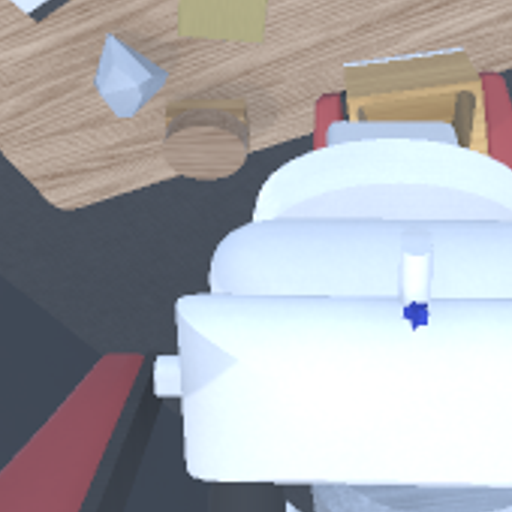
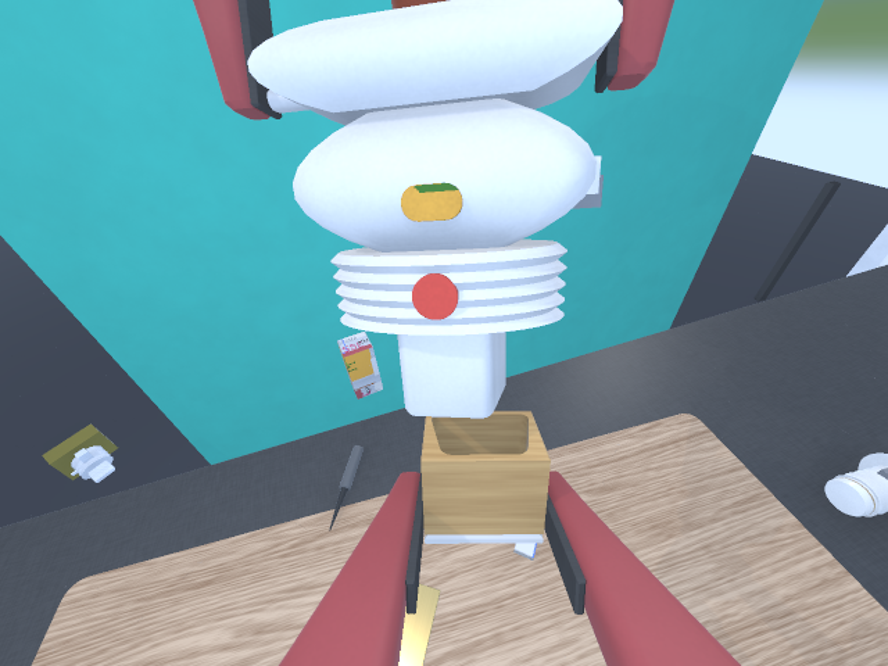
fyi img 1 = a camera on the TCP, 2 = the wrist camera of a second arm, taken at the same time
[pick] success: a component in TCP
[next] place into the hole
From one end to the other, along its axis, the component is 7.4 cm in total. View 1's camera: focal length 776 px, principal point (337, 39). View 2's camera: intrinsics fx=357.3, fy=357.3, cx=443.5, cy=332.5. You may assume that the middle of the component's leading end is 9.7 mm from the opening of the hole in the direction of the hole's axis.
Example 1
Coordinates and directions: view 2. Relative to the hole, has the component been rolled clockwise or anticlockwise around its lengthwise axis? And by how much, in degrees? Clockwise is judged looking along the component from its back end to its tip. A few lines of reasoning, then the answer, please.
Across its tip, its midline runs from (405, 397) to (502, 400)
Matched to the hole, that would run from (403, 401) to (501, 396)
So it's rolled about 8° clockwise
Answer: clockwise, 8 degrees

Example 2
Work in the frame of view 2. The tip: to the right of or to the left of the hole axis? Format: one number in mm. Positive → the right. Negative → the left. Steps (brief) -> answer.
Tip at (452, 399), hole at (481, 432)
Gap along the axis ≈ 9.7 mm
Pushed straight in, it lands at (453, 433)
Its miss has a component of 28.7 px to the left
Scale that way ≈ 3.98 px/mm
Offset = 28.7 / 3.98 = 7.2 mm
Answer: -7.2

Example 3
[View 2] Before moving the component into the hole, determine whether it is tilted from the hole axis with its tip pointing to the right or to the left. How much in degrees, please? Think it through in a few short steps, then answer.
Tip at (452, 399)
50 mm back along its center line: (439, 175)
If it were straight, that would be at (449, 174)
The difference has a component of 10.0 px to the left
At about 5.09 px/mm, that's 10.0 / 5.09 = 2.0 mm
Its back end leans asin(2.0 / 50) = 2° that way, so its tip points to the right
Answer: right, 2 degrees

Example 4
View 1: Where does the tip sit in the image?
(390, 157)

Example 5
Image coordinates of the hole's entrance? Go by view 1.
(419, 133)

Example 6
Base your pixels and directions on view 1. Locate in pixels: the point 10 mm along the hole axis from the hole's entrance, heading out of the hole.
(424, 152)

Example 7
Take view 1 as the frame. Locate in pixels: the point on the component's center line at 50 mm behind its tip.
(404, 304)

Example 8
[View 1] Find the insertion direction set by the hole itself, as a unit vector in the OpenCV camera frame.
[-0.01, -0.27, 0.96]

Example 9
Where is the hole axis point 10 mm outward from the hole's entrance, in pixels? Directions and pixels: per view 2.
(482, 397)

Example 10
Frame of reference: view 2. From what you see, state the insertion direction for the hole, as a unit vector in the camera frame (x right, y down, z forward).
[0.02, 0.94, 0.33]

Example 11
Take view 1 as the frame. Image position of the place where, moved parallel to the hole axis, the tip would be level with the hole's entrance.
(386, 138)
